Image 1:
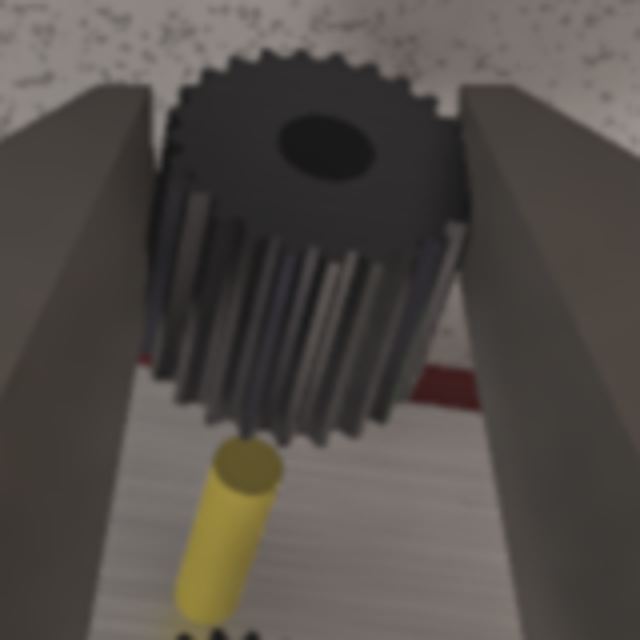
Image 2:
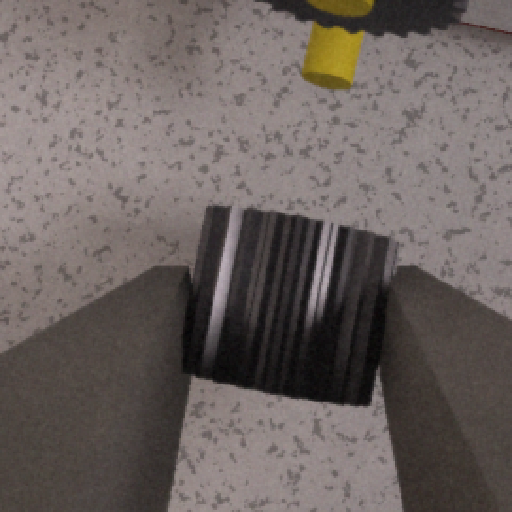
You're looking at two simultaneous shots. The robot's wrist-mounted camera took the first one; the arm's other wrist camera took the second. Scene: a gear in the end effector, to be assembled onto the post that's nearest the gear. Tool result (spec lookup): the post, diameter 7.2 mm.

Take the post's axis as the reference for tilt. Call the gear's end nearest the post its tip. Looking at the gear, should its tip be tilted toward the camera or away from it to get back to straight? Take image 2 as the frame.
away

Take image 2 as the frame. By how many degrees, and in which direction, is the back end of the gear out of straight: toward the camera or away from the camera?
1.8°, away from the camera

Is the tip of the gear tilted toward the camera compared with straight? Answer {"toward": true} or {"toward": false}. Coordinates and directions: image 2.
{"toward": true}

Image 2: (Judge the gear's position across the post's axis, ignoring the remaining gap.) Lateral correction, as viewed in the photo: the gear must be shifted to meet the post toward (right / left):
Left

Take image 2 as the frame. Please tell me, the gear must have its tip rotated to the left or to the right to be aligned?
To the right.
